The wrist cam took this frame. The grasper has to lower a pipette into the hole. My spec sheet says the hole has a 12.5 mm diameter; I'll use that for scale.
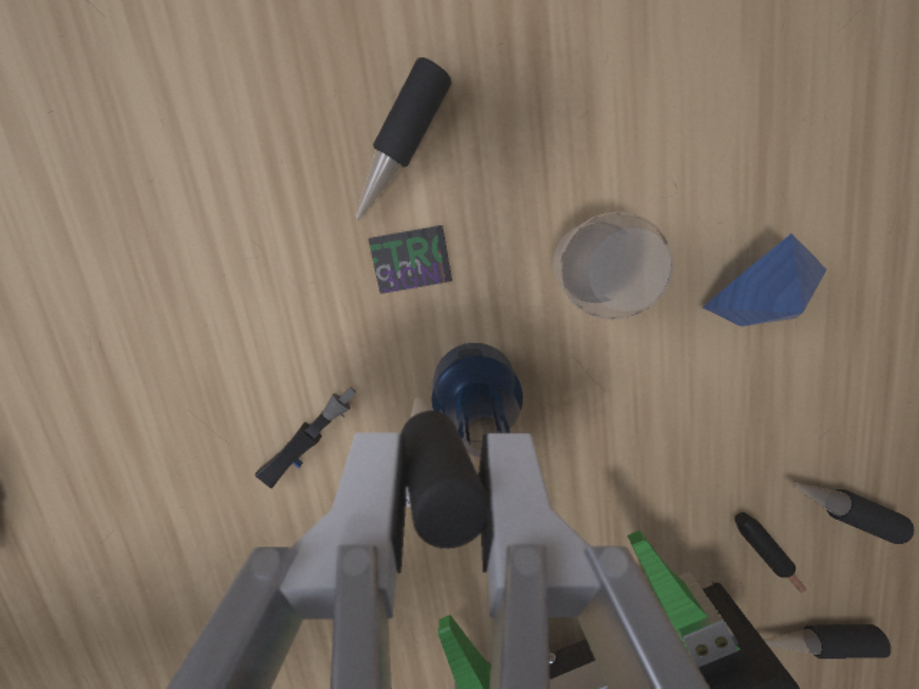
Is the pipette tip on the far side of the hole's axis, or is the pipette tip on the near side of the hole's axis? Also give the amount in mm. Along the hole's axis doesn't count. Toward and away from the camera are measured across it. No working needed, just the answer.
near side, 15.5 mm

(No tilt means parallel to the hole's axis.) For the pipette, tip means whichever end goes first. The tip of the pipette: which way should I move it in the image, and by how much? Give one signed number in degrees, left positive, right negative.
-9°

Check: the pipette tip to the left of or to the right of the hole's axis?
left

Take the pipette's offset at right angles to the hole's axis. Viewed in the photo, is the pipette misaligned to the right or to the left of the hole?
Left
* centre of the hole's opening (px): x=483, y=434
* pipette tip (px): x=418, y=400
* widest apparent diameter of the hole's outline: 36 px
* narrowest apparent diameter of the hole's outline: 33 px
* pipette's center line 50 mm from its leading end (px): x=442, y=480
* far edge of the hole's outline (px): x=484, y=450
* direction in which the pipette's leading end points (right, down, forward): [-0.19, -0.23, 0.95]
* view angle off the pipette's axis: 21°
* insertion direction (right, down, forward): [-0.03, -0.24, 0.97]
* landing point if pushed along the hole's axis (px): x=419, y=393
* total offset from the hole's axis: 26.6 mm
